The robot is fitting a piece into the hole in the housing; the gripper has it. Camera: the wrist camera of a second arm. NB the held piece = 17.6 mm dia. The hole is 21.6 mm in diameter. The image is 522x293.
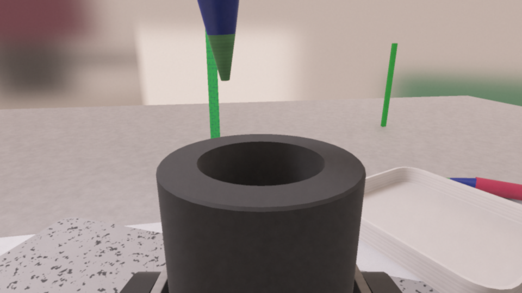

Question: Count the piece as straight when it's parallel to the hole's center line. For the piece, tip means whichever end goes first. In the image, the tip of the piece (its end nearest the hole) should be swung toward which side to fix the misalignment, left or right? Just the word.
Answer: left

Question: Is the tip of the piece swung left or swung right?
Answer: It's swung right.

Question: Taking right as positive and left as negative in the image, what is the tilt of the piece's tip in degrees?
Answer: 2.6°

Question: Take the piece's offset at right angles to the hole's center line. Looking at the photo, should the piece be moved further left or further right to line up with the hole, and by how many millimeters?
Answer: Further right, 6.2 mm

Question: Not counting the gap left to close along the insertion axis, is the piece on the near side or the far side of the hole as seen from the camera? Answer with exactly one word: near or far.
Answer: far

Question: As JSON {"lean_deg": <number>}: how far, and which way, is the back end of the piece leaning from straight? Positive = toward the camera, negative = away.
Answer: {"lean_deg": 5.9}
